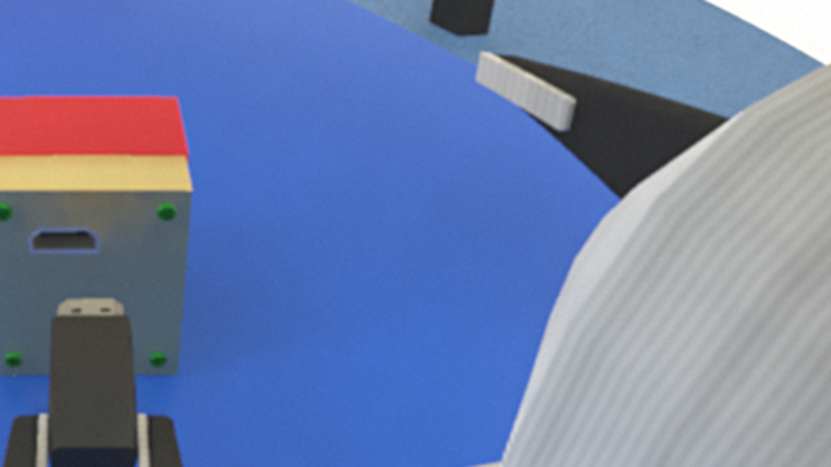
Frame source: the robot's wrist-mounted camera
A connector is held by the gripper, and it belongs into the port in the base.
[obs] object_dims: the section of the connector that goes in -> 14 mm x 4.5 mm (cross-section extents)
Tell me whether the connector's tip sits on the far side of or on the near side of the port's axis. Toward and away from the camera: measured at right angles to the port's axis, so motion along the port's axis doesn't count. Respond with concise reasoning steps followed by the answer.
Tip at (90, 306), port at (64, 240)
Gap along the axis ≈ 19.3 mm
Pushed straight in, it lands at (90, 258)
Its miss has a component of 17.2 px to the far side
Scale that way ≈ 3.59 px/mm
Offset = 17.2 / 3.59 = 4.8 mm
So: Far side

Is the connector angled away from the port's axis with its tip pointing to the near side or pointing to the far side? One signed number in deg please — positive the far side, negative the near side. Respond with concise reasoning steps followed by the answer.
If it were straight, the connector would be seen about 36° from end-on
It's seen about 38° from end-on
Its back end leans 38 - 36 = 2° to the far side, so its tip points to the near side
So: -2

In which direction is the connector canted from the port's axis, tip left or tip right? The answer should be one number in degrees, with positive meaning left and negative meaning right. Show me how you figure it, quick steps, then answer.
Tip at (90, 306)
30 mm back along its center line: (92, 401)
If it were straight, that would be at (90, 399)
The difference has a component of 2.2 px right
At about 5.19 px/mm, that's 2.2 / 5.19 = 0.4 mm
Its back end leans asin(0.4 / 30) = 1° that way, so its tip points left
So: +1

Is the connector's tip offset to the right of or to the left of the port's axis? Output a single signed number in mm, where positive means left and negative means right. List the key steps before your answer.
Tip at (90, 306), port at (64, 240)
Gap along the axis ≈ 19.3 mm
Pushed straight in, it lands at (90, 258)
Its miss has a component of 27.0 px right
Scale that way ≈ 4.3 px/mm
Offset = 27.0 / 4.3 = 6.3 mm
So: -6.3
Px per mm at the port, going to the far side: 3.6
